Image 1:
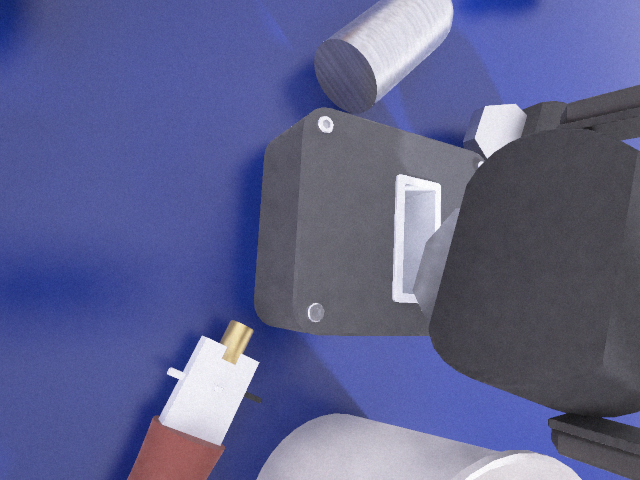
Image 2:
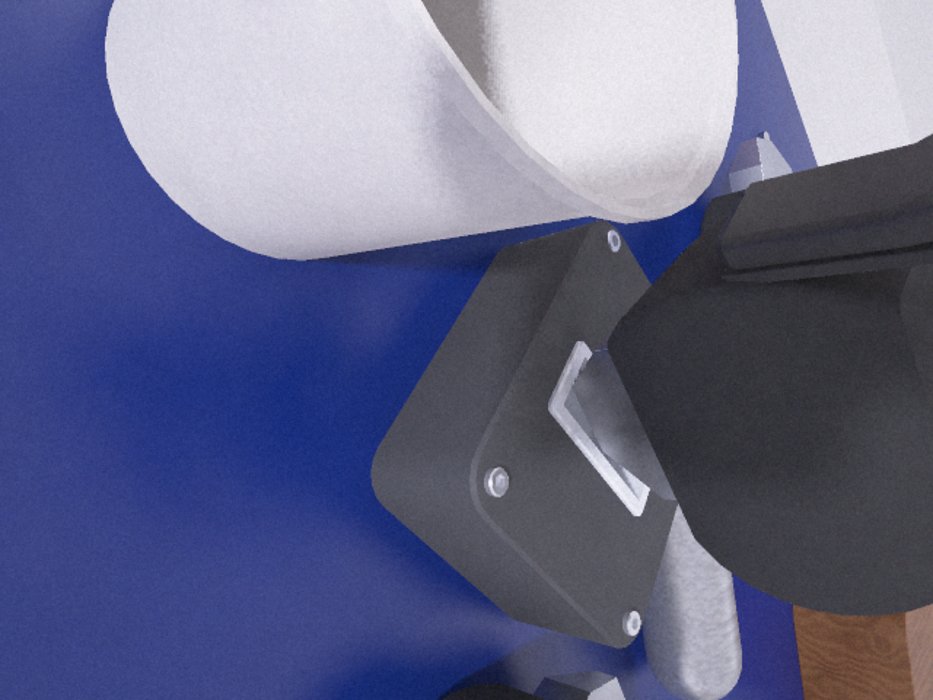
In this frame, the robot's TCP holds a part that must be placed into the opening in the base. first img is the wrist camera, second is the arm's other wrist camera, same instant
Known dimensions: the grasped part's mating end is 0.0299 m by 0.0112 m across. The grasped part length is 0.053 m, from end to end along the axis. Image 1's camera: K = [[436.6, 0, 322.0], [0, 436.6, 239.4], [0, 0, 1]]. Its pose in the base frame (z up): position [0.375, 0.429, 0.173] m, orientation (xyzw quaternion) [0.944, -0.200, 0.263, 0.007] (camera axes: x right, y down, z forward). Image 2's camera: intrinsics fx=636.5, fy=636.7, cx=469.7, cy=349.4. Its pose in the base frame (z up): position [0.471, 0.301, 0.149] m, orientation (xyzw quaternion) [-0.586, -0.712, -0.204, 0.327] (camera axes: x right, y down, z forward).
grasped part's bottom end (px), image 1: [426, 269]
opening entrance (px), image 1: [419, 239]
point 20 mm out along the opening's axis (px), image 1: [477, 232]
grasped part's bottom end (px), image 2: [594, 411]
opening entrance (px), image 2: [613, 431]
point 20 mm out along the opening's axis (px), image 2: [716, 431]
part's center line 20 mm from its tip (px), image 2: [696, 406]
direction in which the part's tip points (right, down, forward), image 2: [-0.66, 0.11, 0.74]
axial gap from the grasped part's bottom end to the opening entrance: 1 mm
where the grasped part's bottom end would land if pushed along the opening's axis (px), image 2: [590, 411]
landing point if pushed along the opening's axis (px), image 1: [423, 269]
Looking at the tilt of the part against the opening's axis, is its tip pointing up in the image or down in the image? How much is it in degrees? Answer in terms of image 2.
0.5° down
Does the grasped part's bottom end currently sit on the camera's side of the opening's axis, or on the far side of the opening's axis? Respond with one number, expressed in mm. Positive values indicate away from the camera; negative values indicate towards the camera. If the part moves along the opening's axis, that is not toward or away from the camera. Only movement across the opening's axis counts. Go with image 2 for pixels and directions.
-7
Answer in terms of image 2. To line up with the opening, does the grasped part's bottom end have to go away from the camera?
yes
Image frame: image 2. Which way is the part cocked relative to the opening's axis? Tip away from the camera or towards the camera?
away
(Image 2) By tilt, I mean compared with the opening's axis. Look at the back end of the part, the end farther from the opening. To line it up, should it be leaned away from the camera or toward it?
Away
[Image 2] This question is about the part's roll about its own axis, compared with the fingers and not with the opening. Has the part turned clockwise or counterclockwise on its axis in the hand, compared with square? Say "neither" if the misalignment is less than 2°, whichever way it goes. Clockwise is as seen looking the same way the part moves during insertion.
clockwise
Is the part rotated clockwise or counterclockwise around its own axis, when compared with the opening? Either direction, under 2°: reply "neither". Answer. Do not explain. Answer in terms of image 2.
clockwise
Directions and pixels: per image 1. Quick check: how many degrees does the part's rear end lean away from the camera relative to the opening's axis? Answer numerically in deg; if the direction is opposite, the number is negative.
+1.1
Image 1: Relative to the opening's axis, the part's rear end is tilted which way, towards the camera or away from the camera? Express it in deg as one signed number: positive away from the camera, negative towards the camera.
+1.1
